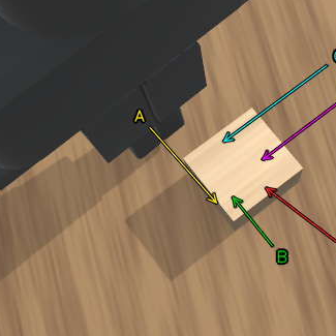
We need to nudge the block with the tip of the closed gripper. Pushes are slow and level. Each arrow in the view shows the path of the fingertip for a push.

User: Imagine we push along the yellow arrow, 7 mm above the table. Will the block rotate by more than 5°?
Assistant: Yes.
